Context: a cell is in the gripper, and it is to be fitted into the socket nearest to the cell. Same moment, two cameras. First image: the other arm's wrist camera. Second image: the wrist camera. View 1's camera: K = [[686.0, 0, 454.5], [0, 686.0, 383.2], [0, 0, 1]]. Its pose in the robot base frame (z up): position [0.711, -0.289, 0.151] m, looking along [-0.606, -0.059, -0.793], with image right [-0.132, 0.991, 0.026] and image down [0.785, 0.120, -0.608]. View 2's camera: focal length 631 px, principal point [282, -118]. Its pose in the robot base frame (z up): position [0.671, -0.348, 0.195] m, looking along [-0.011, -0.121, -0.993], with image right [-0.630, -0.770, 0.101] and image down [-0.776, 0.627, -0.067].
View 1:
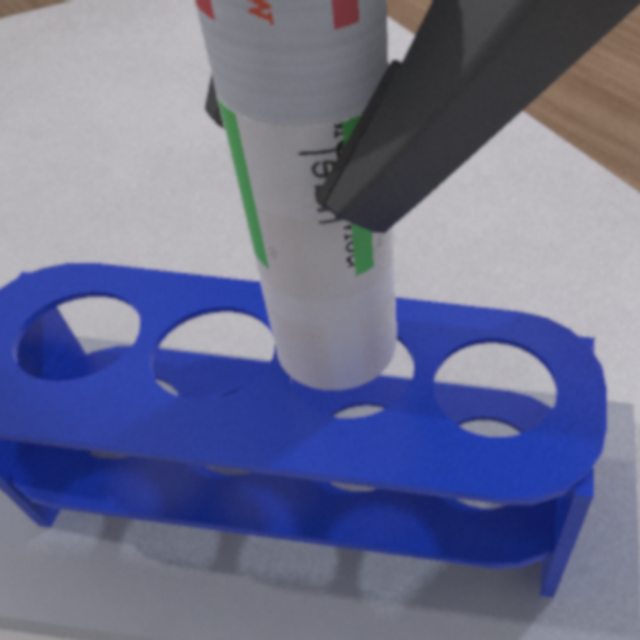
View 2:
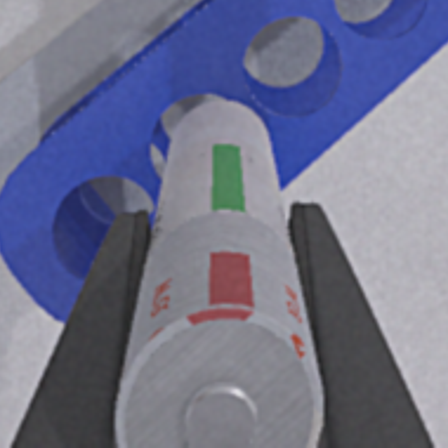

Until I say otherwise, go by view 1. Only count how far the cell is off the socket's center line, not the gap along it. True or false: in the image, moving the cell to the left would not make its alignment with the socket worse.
False
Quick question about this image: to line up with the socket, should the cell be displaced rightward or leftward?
It should be displaced rightward.
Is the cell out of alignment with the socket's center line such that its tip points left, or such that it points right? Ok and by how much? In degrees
Left, 1°
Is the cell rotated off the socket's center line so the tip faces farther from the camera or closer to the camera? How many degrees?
Closer, 1°
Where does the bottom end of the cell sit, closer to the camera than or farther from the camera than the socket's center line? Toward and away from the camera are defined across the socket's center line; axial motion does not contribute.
Farther
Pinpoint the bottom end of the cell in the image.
[337, 345]
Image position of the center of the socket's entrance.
[352, 367]
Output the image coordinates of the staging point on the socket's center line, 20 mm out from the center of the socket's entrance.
[340, 286]
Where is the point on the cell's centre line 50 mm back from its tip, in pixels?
[302, 70]
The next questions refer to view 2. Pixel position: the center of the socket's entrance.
[201, 146]
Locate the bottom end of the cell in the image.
[220, 150]
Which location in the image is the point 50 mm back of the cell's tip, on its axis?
[220, 295]
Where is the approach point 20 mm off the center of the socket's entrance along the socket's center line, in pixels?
[198, 184]
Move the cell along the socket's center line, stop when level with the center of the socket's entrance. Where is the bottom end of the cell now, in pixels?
[220, 145]
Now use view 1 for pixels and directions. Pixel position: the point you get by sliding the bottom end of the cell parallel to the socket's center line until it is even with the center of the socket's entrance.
[339, 354]
